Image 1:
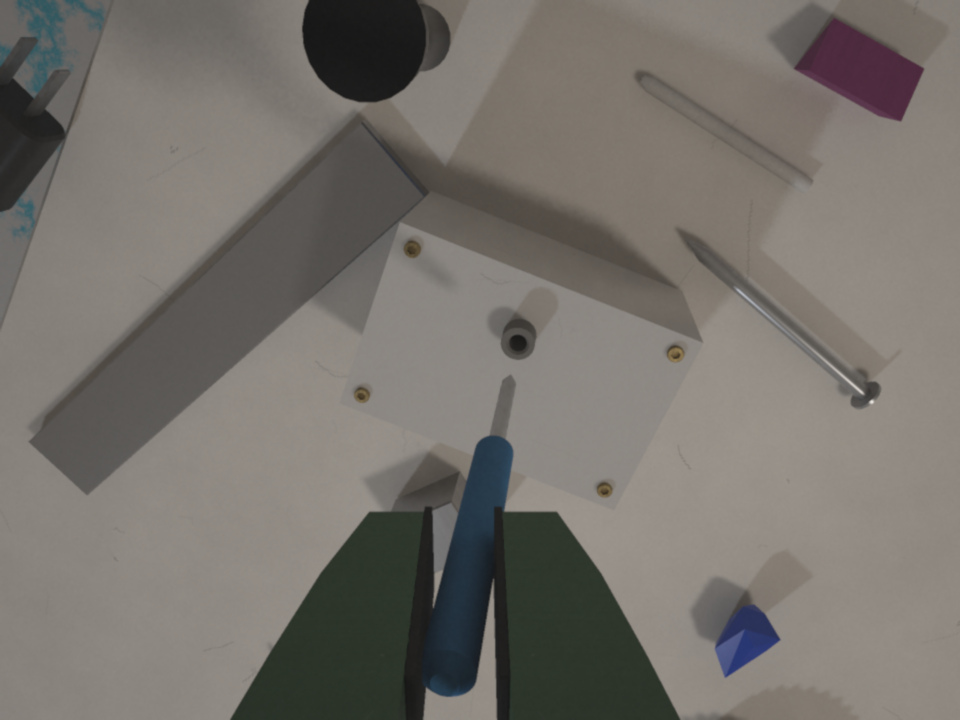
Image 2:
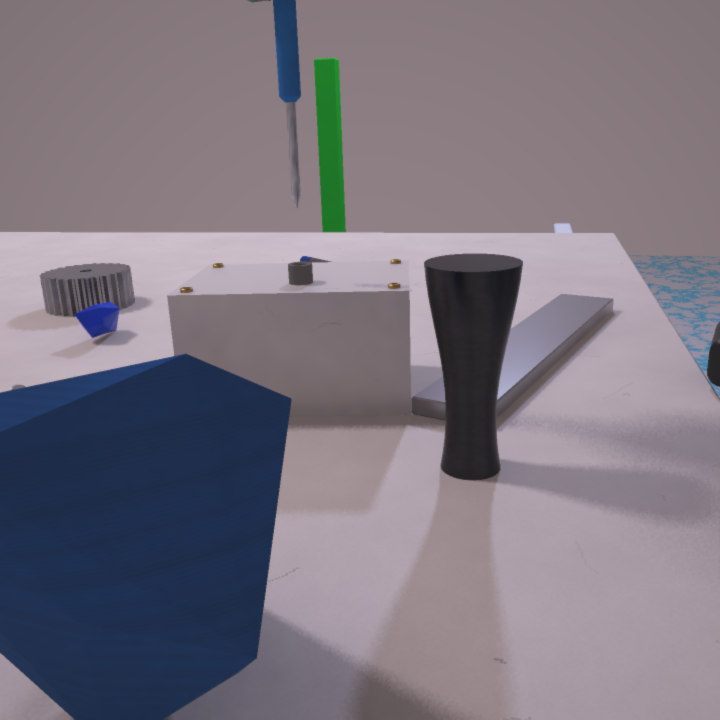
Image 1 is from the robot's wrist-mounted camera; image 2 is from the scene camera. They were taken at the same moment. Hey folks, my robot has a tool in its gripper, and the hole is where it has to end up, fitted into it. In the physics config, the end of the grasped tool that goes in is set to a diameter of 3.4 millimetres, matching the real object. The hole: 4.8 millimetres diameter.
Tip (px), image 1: [510, 375]
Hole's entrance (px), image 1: [517, 343]
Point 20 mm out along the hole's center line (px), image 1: [511, 373]
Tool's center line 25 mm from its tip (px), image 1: [500, 421]
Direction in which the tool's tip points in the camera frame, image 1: [0.12, -0.37, 0.92]
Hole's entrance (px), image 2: [300, 263]
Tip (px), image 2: [296, 208]
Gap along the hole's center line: 0.0204 m
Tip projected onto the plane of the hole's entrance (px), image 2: [300, 263]
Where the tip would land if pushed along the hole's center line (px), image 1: [517, 345]
